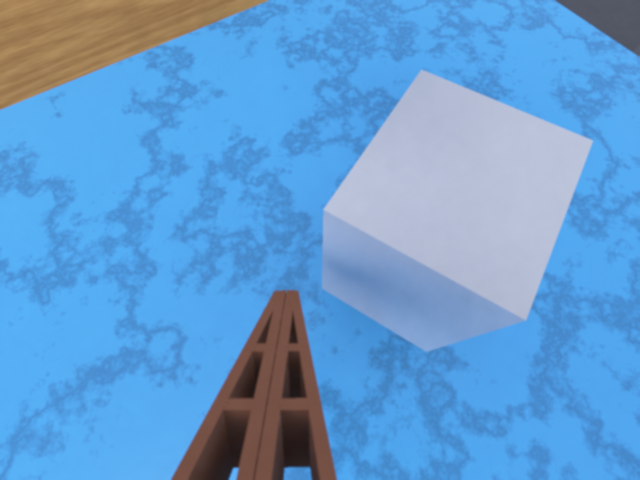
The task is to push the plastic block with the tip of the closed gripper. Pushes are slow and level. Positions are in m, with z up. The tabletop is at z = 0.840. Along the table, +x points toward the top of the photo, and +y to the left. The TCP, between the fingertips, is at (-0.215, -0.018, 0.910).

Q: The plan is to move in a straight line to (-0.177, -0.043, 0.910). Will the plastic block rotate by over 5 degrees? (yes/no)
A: yes

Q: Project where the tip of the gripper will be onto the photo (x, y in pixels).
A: (362, 202)

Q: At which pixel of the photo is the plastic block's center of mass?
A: (424, 232)
